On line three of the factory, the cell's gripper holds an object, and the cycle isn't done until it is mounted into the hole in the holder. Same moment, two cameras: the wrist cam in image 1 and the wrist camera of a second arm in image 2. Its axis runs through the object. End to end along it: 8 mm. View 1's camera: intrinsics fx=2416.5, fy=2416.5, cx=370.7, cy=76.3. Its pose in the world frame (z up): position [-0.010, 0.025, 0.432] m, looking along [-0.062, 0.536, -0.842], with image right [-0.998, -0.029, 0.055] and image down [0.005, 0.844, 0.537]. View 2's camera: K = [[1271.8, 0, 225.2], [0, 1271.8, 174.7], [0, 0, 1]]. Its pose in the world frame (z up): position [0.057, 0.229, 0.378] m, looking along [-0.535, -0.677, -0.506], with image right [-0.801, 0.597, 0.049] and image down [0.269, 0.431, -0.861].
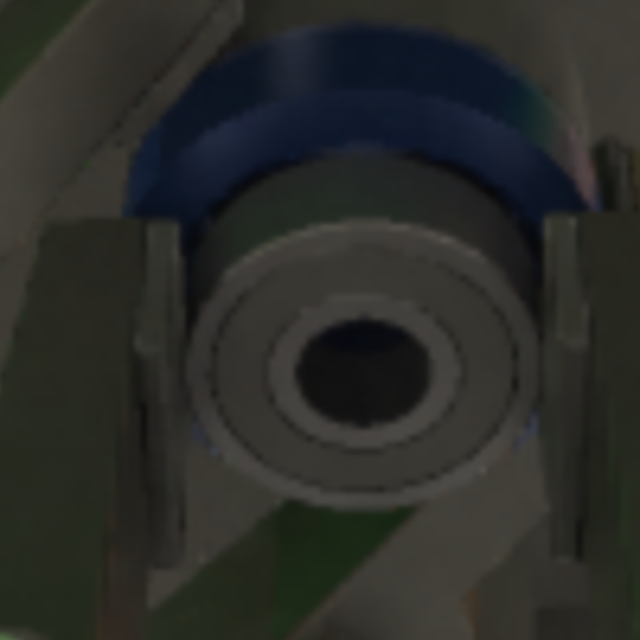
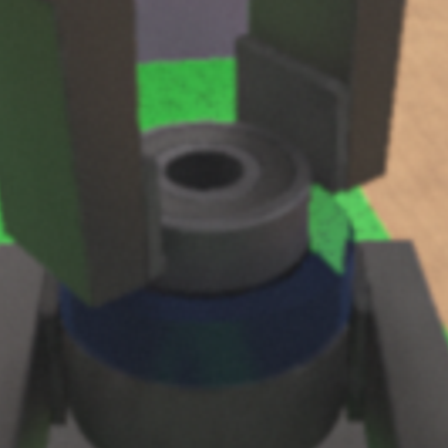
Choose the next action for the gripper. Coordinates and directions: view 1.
It's lined up and straight, so guide it straight in.
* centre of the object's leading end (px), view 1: (362, 301)
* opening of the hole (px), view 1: (362, 301)
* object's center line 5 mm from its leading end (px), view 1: (363, 345)
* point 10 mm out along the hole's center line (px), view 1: (364, 390)
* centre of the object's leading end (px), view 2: (204, 229)
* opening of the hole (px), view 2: (205, 231)
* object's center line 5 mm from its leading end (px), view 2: (204, 193)
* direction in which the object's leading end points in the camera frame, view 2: [0.00, 0.86, 0.51]
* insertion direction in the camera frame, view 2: [0.00, 0.86, 0.51]
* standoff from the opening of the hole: 0.2 mm
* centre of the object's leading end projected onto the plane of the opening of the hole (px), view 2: (204, 230)
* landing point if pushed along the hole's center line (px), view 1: (362, 300)
